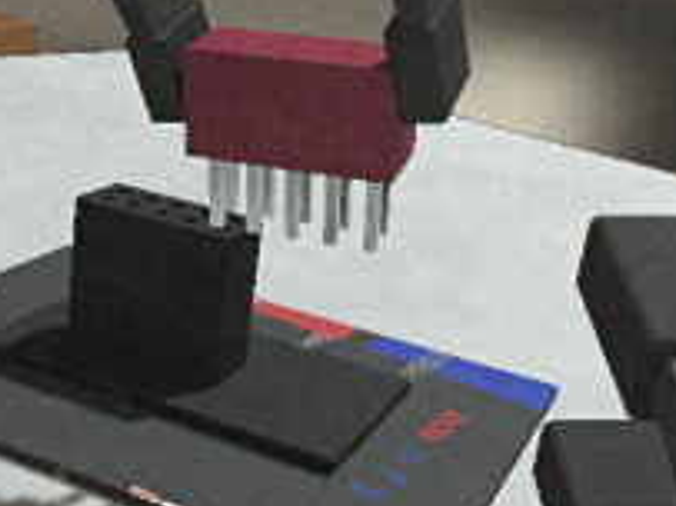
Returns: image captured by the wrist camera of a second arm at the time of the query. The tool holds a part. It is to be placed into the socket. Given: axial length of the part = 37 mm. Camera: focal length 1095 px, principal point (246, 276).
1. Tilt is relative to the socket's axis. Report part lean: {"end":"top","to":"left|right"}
{"end":"top","to":"left"}
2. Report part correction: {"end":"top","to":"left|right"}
{"end":"top","to":"right"}
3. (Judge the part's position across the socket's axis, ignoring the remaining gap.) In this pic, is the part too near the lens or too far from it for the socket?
Too near
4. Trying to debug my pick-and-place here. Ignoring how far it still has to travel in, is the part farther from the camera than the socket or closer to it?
Closer
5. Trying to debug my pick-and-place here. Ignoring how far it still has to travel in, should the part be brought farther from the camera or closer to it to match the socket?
Farther
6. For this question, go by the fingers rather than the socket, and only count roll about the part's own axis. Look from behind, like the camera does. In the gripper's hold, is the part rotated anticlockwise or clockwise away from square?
It's rotated anticlockwise by 5 degrees.
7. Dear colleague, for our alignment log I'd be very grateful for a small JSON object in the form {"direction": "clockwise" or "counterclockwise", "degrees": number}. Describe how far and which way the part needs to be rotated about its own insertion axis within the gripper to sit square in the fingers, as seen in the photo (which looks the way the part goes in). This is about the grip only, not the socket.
{"direction": "clockwise", "degrees": 5}
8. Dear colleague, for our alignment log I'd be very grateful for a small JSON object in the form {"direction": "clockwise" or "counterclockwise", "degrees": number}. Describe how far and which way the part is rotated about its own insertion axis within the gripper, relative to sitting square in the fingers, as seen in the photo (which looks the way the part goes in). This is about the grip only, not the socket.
{"direction": "counterclockwise", "degrees": 5}
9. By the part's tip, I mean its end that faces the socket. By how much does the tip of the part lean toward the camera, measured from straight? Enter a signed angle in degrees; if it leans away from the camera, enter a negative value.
-7°
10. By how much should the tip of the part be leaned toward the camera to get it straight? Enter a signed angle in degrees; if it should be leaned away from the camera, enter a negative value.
7°
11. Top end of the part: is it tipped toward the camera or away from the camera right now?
toward
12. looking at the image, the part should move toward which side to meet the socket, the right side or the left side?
the left side
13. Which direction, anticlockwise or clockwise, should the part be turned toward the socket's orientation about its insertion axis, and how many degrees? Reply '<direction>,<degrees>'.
clockwise,7
